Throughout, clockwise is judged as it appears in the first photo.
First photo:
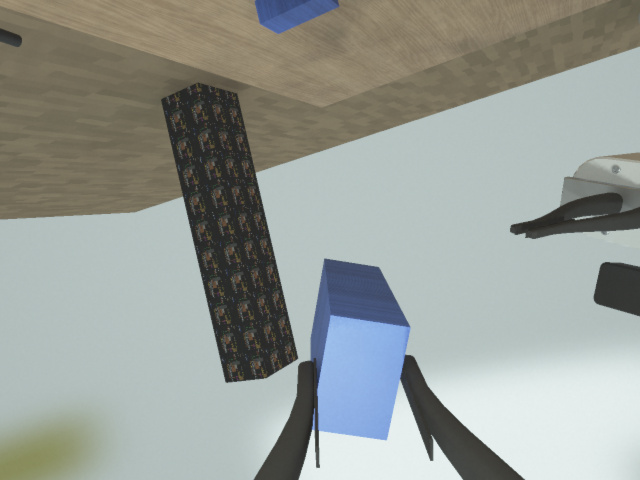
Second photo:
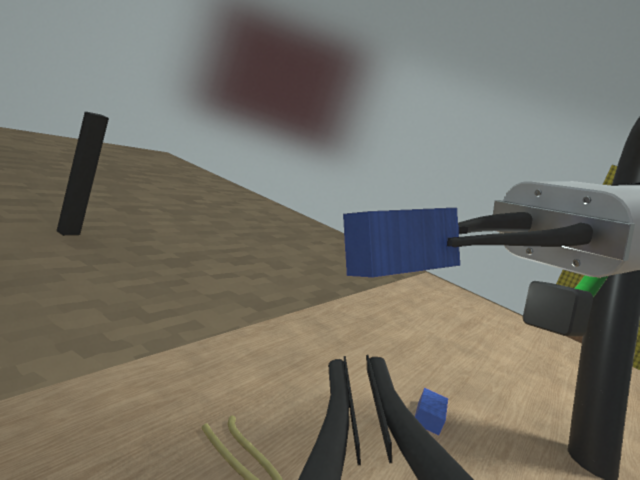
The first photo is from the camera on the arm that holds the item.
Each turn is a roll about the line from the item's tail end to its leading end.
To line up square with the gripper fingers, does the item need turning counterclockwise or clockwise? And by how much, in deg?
Counterclockwise, 13°
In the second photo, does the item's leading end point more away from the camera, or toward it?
Toward
